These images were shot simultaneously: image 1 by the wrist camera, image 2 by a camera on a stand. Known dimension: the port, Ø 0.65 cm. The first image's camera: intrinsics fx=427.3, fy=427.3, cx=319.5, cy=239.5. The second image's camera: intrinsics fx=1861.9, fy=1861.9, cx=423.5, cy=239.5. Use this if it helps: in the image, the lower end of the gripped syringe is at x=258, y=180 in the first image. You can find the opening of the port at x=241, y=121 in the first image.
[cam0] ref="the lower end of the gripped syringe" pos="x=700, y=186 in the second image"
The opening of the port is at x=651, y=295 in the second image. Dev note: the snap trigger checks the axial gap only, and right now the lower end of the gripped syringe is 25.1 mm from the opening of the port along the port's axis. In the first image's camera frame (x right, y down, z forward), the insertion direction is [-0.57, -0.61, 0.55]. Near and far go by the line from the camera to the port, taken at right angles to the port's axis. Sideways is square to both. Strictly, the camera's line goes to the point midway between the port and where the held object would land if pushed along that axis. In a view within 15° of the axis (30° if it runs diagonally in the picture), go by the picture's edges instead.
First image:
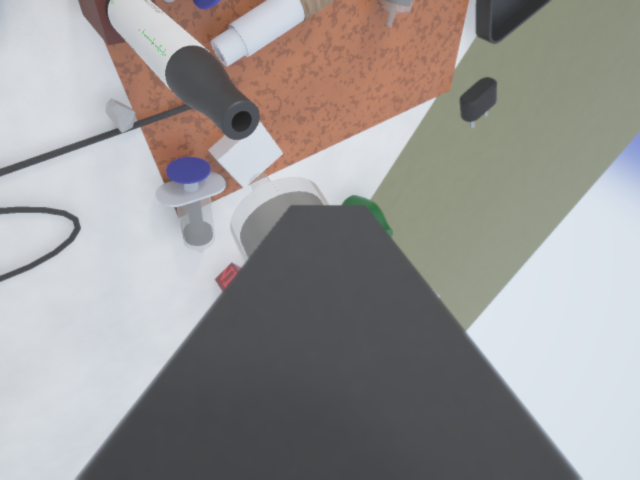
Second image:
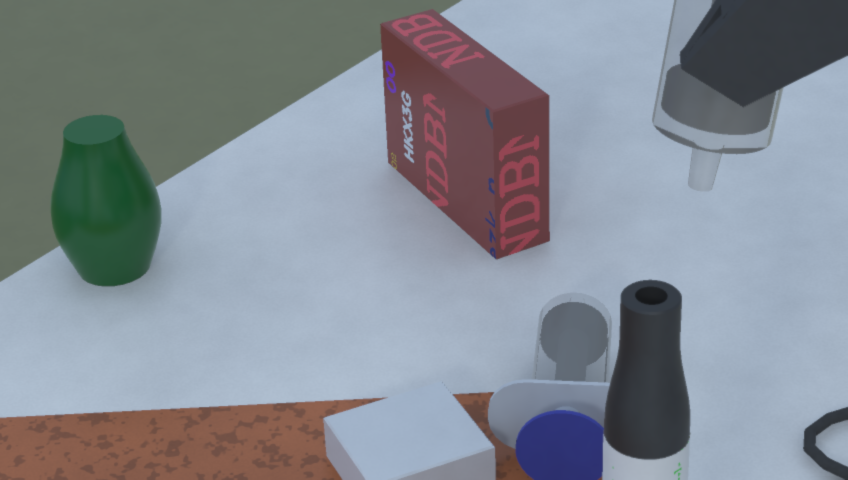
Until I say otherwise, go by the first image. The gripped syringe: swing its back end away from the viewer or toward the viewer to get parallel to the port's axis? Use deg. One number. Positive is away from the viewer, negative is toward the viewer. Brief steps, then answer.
Tip at x=258, y=180
10 mm back along its center line: x=273, y=208
If it were straight, that would be at x=279, y=202
The difference has a component of 0.3 px away from the viewer
At about 2.8 px/mm, that's 0.3 / 2.8 = 0.1 mm
Its back end leans asin(0.1 / 10) = 1° that way, so its tip points toward the viewer
Answer: -1
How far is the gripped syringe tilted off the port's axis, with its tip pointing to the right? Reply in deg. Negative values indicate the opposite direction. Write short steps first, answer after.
Tip at x=258, y=180
10 mm back along its center line: x=273, y=208
If it were straight, that would be at x=279, y=202
The difference has a component of 7.8 px to the left
At about 4.27 px/mm, that's 7.8 / 4.27 = 1.8 mm
Its back end leans asin(1.8 / 10) = 10° that way, so its tip points to the right
Answer: 10
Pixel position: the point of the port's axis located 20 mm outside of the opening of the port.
x=278, y=156
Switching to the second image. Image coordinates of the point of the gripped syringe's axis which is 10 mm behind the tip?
x=709, y=138
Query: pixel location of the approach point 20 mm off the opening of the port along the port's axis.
x=654, y=210
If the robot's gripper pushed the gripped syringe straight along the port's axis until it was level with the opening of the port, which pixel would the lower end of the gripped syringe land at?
x=694, y=294
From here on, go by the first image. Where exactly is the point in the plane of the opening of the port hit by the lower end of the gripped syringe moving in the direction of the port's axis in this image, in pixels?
x=214, y=131
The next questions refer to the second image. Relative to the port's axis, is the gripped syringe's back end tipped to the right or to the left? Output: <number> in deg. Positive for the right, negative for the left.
8
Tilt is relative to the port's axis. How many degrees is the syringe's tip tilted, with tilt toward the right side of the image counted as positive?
-8°
